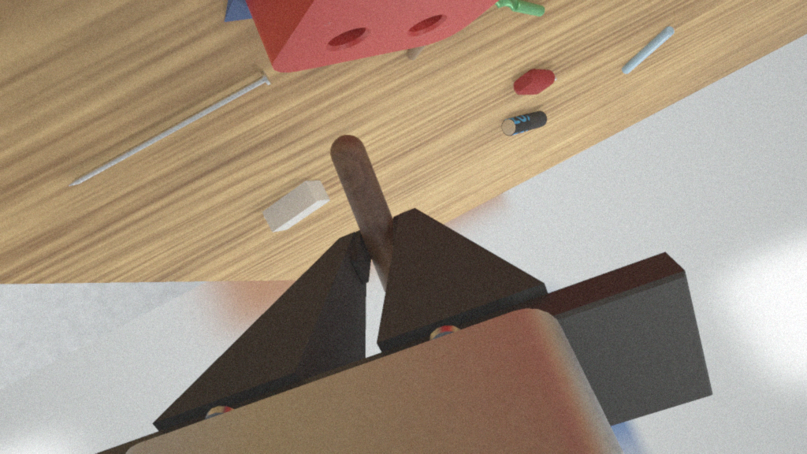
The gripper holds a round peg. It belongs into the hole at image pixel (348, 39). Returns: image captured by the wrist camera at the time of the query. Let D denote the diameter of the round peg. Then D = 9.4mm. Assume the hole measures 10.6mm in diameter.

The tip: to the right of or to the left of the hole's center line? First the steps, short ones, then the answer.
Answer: Tip at (341,136), hole at (348,39)
Gap along the axis ≈ 22.2 mm
Pushed straight in, it lands at (309,56)
Its miss has a component of 42.3 px left
Scale that way ≈ 3.83 px/mm
Offset = 42.3 / 3.83 = 11.0 mm
=> left

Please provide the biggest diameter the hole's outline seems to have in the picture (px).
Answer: 41 px

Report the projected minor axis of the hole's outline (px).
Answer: 13 px

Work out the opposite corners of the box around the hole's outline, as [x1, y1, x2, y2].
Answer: [329, 29, 367, 49]

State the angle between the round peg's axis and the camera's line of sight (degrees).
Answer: 82°

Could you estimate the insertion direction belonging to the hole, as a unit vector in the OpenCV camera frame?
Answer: [-0.37, -0.93, -0.05]

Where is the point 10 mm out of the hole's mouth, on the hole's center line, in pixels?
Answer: (362,76)

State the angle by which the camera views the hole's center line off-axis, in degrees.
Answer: 72°

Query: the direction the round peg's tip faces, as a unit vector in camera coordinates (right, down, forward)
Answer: [-0.36, -0.93, -0.06]

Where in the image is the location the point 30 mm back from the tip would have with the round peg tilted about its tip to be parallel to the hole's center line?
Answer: (383,241)

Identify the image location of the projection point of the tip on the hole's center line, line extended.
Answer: (380,119)
